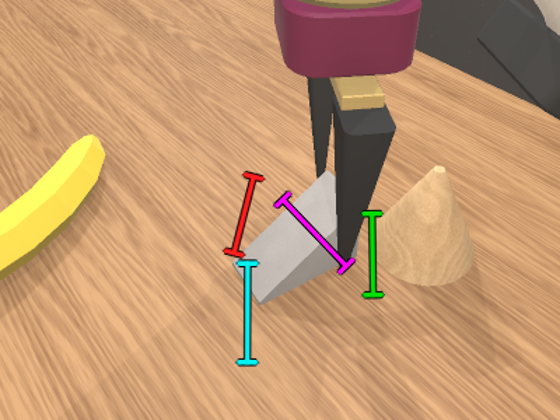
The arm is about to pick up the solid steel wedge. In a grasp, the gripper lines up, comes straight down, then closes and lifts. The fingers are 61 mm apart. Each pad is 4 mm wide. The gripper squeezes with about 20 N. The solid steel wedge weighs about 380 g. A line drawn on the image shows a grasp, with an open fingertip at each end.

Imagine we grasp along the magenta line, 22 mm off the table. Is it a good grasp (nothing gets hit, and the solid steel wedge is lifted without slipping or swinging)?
Yes
